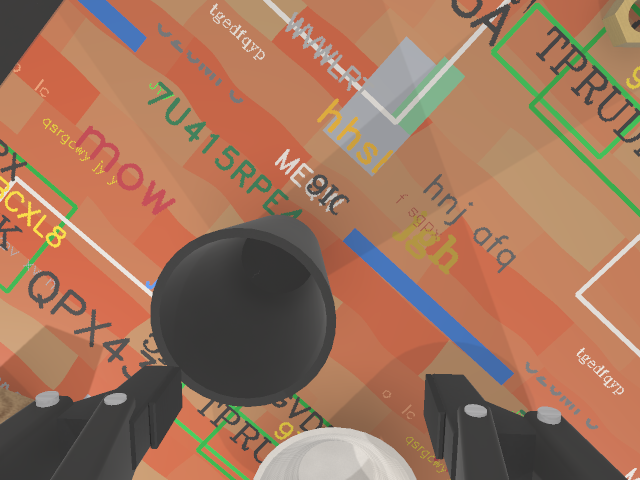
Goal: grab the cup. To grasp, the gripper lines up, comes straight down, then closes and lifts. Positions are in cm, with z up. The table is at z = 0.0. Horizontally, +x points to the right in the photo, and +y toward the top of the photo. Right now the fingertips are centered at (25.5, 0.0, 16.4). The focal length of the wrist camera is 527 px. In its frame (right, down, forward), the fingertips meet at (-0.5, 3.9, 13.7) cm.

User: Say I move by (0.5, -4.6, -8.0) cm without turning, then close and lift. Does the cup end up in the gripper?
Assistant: No.

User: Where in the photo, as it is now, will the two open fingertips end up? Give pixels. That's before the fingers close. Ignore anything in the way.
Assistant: (255, 400) and (404, 405)

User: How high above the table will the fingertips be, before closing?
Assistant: 8.4 cm

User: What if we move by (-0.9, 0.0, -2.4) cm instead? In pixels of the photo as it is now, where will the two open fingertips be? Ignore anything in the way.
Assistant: (177, 350) and (382, 356)

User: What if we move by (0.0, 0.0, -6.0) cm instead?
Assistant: (230, 313) and (400, 317)

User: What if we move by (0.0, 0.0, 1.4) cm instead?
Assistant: (164, 413) and (433, 422)

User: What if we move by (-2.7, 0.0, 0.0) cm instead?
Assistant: (81, 384) and (319, 391)

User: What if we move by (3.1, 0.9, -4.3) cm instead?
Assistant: (311, 305) and (500, 309)

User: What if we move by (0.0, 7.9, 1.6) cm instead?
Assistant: (140, 62) and (450, 63)

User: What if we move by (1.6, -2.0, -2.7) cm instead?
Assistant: (261, 407) and (462, 413)
